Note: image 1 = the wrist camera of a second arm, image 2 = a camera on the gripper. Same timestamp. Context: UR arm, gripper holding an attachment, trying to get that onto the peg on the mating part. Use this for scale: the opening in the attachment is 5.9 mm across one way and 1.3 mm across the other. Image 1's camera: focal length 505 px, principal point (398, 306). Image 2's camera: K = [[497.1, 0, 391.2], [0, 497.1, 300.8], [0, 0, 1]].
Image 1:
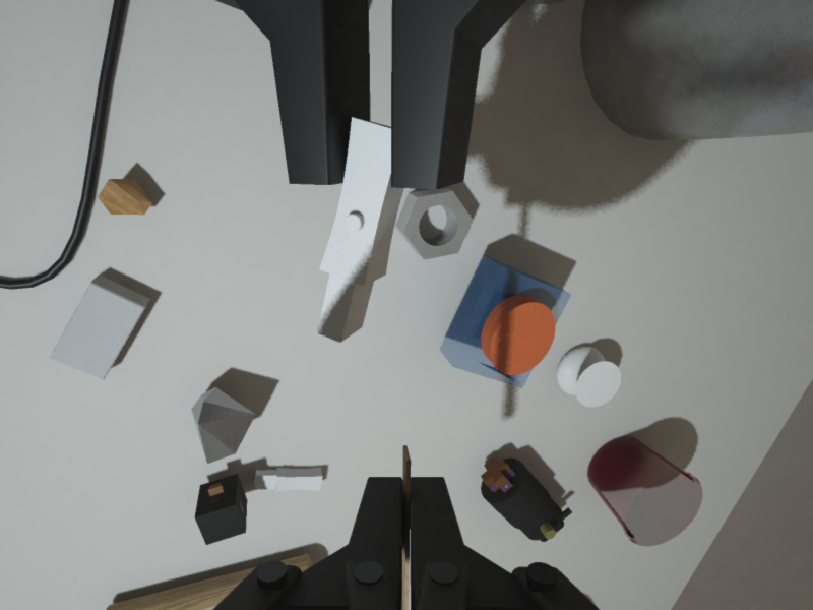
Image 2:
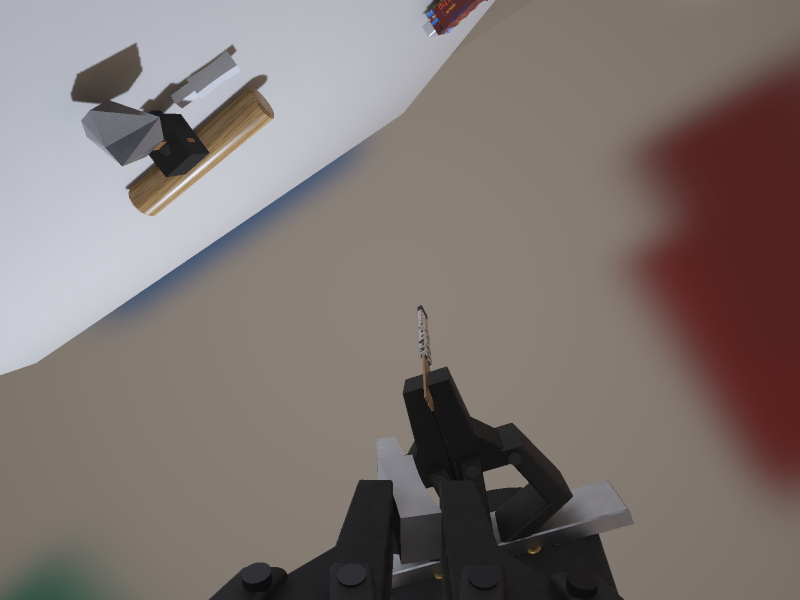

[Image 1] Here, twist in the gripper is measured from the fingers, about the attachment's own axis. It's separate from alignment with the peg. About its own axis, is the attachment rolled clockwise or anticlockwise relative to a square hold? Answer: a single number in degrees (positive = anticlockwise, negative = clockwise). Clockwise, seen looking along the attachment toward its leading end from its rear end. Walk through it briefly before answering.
Across its leading end, its midline runs from (327, 325) to (352, 335)
Square in the fingers, that would run from (327, 325) to (352, 335)
So it's rolled about 0°
=> 0
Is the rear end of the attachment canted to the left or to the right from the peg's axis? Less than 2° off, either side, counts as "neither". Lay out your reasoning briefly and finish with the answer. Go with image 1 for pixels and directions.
Leading end at (339, 330)
30 mm back along its center line: (377, 175)
If it were straight, that would be at (334, 169)
The difference has a component of 42.4 px to the right
At about 5.79 px/mm, that's 42.4 / 5.79 = 7.3 mm
Its rear end leans asin(7.3 / 30) = 14° that way, so its leading end points to the left
=> right
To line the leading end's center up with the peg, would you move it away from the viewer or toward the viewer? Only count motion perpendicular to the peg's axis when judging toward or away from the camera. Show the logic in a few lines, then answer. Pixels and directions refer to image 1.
Image 1: leading end at (339, 330), peg at (406, 452)
Image 2: leading end at (386, 454), peg at (429, 404)
Let g be the gap along the axis, d the offset away from image 1's camera, and s the offset to the right in image 1
s ≈ -13.1 mm
In image 1 it looks 22.2 mm out along the axis: 0.83 g + 0.56 d + 0.04 s = 22.2
In image 2 it looks 12.9 mm out along the axis: 0.4 g - 0.87 d - 0.29 s = 12.9
Solving: g = 26.3 mm, d = 1.6 mm
=> toward
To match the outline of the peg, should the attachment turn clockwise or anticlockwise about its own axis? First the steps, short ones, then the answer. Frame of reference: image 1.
Across its leading end, its midline runs from (327, 325) to (352, 335)
Matched to the peg, that would run from (326, 328) to (353, 333)
So it's rolled about 27° clockwise
=> anticlockwise
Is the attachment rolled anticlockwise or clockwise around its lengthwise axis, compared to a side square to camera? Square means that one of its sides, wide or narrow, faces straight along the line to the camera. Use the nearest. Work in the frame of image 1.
clockwise
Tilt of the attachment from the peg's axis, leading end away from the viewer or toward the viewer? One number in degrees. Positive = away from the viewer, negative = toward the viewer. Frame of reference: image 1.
3
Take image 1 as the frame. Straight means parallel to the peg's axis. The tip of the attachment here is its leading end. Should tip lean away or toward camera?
toward
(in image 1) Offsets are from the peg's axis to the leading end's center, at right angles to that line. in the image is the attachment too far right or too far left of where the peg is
too far left
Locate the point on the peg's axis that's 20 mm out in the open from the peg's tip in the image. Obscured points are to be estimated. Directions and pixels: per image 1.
(408, 363)
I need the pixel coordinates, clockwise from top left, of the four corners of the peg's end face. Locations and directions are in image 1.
(403, 444), (407, 444), (410, 459), (406, 460)
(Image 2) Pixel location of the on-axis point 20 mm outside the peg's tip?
(431, 432)
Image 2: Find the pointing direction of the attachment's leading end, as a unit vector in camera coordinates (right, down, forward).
[-0.20, -0.16, 0.97]
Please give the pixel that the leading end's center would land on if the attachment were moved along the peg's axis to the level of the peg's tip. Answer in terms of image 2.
(390, 413)
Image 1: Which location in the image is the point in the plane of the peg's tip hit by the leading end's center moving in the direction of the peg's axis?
(343, 448)
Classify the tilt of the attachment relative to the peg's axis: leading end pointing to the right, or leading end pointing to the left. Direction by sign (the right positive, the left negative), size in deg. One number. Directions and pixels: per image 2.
-14
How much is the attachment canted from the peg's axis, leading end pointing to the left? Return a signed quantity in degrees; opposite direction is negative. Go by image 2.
14
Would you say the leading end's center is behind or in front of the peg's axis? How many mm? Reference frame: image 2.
3.8 mm behind
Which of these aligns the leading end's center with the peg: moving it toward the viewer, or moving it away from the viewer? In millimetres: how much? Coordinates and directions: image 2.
3.8 mm toward
